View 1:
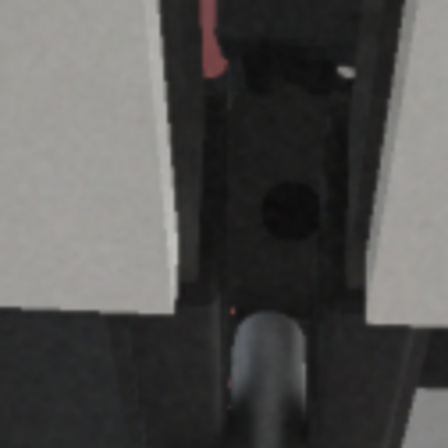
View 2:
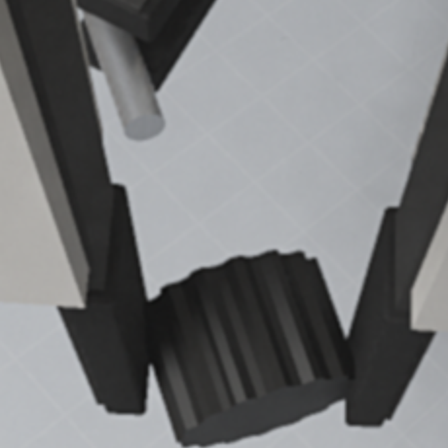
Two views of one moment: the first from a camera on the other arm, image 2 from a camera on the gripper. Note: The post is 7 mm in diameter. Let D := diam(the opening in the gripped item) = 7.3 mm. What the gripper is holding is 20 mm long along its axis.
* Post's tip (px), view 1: (269, 344)
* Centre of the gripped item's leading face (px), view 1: (292, 211)
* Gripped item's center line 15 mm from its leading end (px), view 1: (284, 175)
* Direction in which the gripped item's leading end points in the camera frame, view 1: [0.14, 0.45, -0.88]
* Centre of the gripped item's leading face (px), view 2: (229, 294)
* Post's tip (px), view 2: (144, 128)
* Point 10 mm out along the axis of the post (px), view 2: (163, 180)
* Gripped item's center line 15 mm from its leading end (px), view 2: (260, 383)
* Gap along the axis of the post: 33.0 mm
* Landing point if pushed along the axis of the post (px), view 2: (165, 115)
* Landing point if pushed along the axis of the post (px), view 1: (291, 311)

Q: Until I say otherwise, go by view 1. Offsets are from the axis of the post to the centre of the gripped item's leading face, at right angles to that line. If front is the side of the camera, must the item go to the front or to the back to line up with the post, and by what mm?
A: To the back, 3.5 mm.

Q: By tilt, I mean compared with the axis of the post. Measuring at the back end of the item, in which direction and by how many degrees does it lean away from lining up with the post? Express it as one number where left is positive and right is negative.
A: +3.8°

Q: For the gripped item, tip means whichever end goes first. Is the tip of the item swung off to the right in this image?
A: Yes.

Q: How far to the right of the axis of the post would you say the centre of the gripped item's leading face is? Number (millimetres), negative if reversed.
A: +2.1

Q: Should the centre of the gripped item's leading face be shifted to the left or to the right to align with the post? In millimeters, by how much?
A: 2.1 mm left

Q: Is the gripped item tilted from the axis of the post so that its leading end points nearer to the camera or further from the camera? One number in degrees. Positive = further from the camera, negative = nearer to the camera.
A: -0.2
